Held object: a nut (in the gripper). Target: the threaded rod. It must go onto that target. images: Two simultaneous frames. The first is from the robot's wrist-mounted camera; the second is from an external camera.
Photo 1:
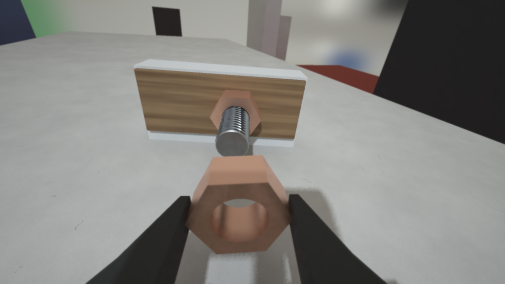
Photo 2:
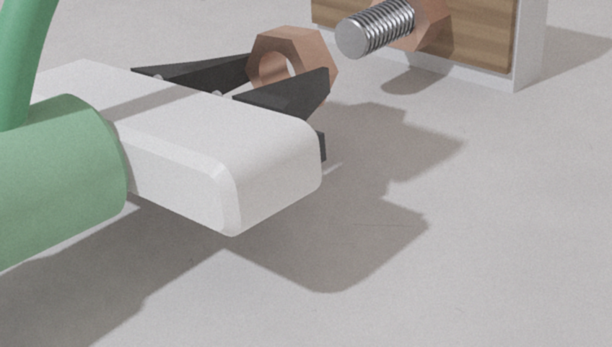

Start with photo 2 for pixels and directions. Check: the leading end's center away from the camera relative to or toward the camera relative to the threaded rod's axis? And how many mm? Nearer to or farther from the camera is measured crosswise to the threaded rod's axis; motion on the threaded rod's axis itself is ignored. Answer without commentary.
Toward, 6 mm
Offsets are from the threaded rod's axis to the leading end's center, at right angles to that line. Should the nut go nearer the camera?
No
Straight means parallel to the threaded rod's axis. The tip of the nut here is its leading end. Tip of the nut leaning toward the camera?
No
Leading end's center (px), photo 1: [239, 189]
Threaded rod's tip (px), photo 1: [231, 145]
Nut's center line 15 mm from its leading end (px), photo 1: [239, 217]
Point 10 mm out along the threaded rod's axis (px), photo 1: [230, 155]
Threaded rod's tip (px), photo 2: [349, 39]
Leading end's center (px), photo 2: [304, 65]
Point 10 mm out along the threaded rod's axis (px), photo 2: [335, 46]
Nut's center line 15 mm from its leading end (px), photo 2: [280, 74]
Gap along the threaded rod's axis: 36 mm
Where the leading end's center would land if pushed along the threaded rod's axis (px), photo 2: [359, 39]
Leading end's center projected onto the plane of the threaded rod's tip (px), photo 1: [242, 143]
